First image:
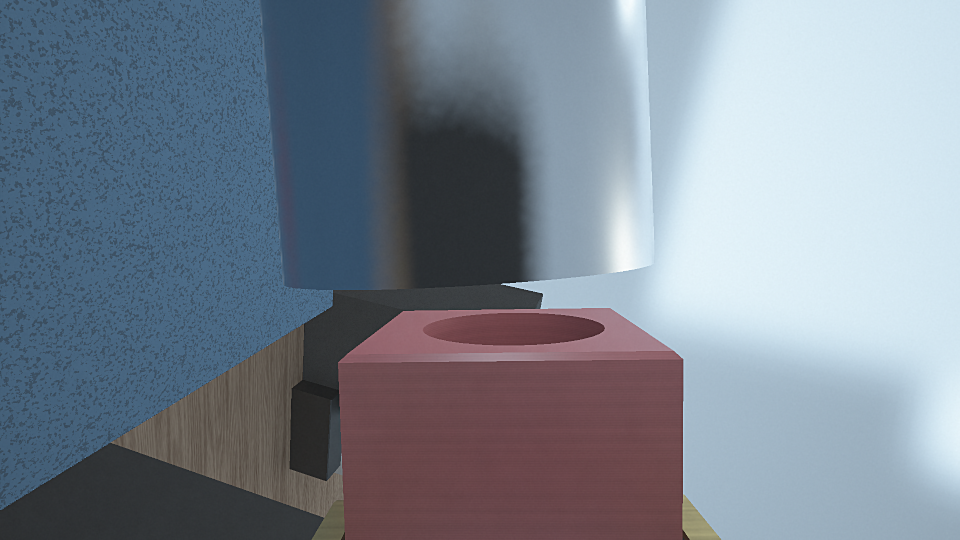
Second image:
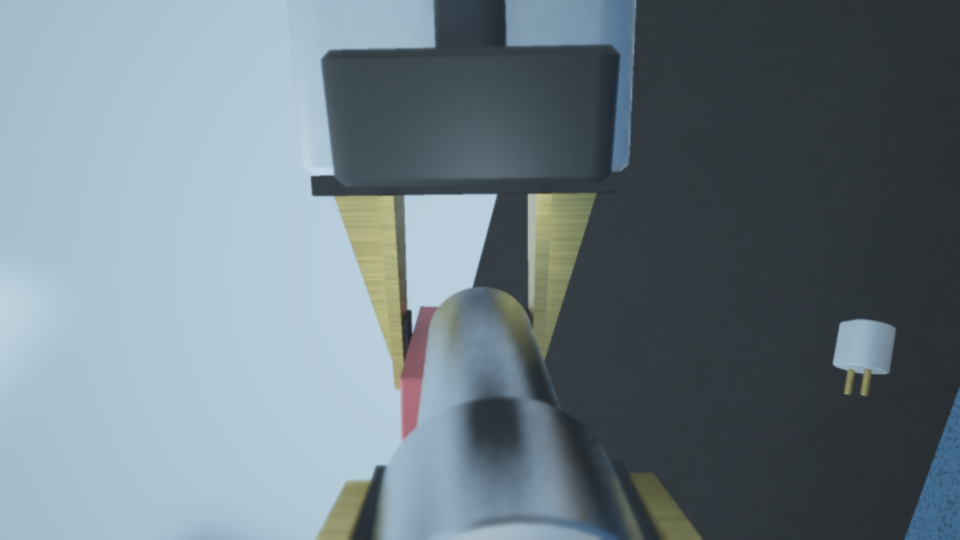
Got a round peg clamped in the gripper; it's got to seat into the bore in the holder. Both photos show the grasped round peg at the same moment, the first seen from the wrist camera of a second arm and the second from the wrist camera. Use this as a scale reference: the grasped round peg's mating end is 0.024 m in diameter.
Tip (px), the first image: (470, 269)
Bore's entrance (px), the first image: (512, 326)
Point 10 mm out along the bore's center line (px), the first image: (511, 252)
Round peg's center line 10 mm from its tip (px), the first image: (461, 120)
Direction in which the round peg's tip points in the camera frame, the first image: [0.06, 1.00, 0.07]
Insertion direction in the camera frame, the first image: [0.02, 1.00, 0.07]
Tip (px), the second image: (480, 335)
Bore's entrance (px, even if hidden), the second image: (463, 434)
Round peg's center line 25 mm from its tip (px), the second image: (486, 391)
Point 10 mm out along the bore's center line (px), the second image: (462, 458)
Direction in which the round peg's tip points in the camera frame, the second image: [-0.05, -0.29, 0.95]
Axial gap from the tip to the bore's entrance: 10.0 mm
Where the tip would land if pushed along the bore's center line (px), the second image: (479, 318)
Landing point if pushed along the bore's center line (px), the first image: (473, 412)
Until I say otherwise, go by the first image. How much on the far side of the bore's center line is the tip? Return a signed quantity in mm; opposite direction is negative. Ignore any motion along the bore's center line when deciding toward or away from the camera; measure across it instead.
-33.8
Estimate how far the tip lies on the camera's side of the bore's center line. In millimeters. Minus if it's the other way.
33.8
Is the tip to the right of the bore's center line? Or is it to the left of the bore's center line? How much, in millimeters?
3.8 mm left
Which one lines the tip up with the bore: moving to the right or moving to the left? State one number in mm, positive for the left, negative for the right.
-3.8
